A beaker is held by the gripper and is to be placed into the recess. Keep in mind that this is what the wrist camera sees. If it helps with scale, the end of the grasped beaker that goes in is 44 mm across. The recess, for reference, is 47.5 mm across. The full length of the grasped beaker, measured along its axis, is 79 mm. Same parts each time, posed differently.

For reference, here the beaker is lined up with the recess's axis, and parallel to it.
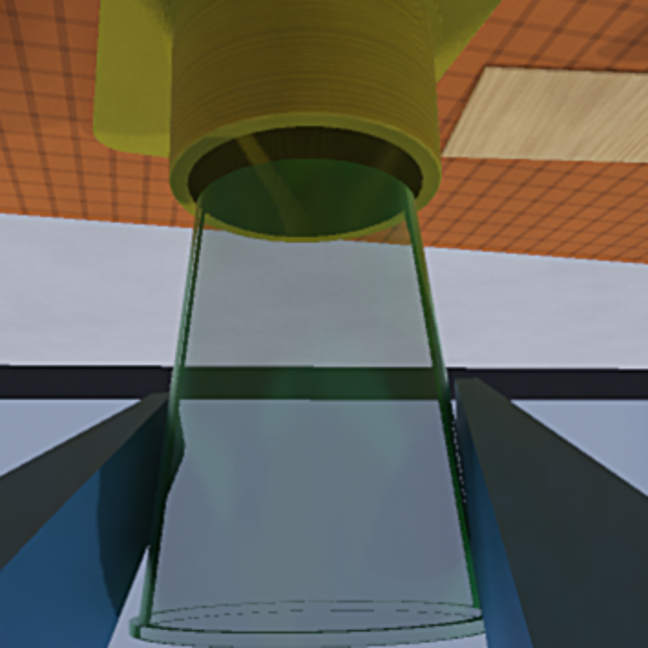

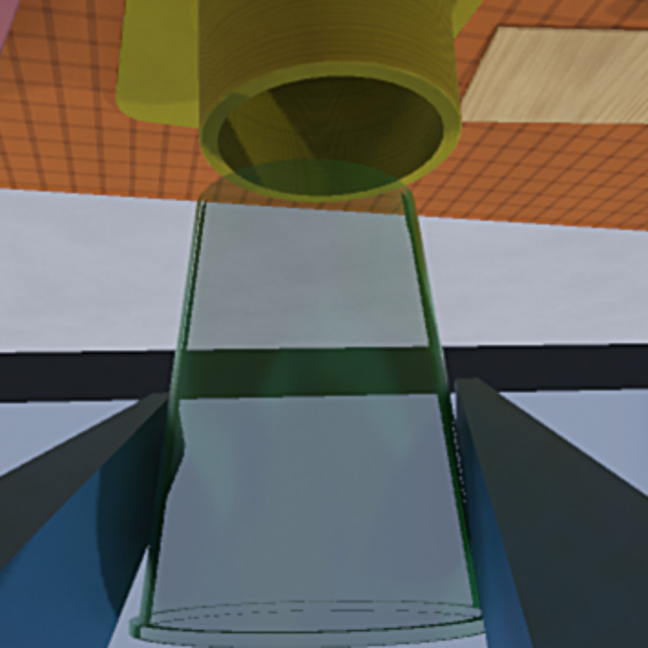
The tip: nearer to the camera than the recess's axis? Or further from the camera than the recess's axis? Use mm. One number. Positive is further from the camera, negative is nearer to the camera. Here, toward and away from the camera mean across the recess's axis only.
-3.3
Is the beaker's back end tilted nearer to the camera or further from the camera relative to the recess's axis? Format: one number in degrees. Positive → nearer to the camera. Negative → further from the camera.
0.2
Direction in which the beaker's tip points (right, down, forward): [-0.02, -0.97, 0.23]

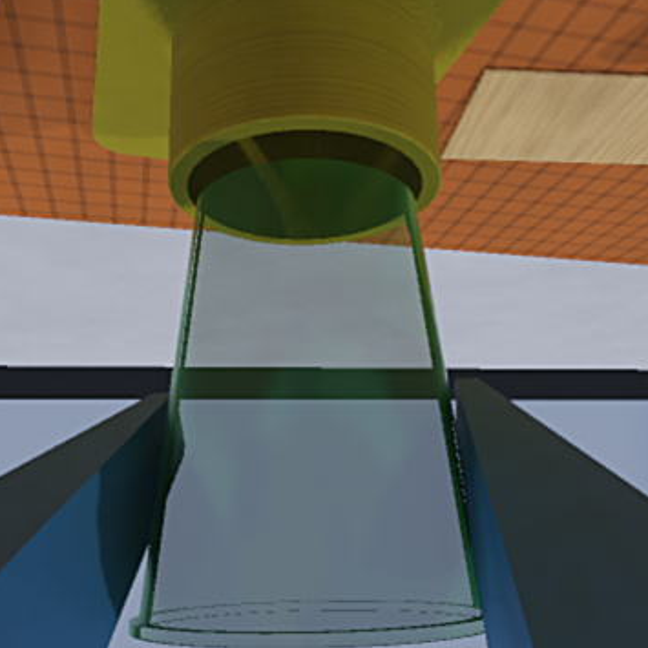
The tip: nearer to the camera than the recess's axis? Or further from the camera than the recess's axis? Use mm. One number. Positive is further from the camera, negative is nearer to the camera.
0.0
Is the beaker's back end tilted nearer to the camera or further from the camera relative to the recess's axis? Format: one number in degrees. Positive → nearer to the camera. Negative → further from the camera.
0.0
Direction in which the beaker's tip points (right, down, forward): [-0.02, -0.97, 0.23]

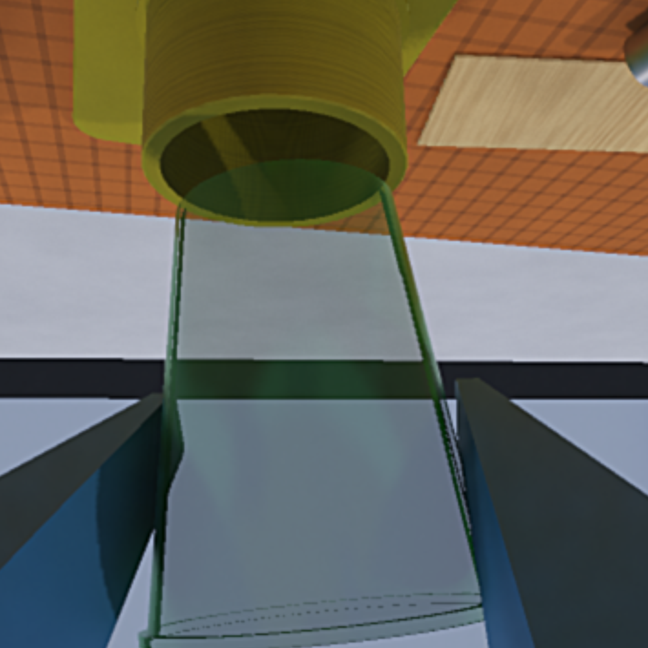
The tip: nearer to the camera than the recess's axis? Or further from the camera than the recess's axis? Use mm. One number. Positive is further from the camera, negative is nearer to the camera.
-2.1
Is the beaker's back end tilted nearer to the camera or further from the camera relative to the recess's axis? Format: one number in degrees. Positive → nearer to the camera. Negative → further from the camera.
0.7
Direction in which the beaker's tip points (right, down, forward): [-0.09, -0.97, 0.24]

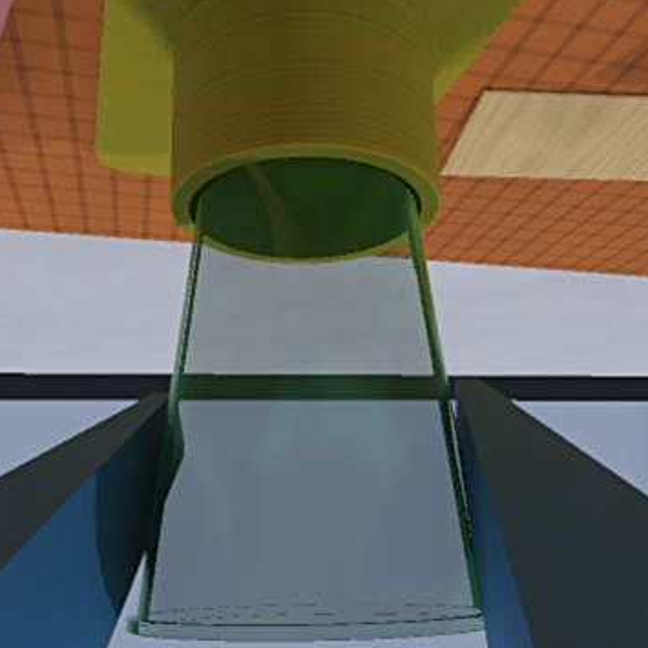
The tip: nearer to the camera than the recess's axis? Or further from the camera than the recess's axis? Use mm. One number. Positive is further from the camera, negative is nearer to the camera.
-1.6
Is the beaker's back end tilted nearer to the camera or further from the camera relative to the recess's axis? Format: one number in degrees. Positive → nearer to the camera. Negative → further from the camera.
1.5
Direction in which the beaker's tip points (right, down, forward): [-0.02, -0.97, 0.25]
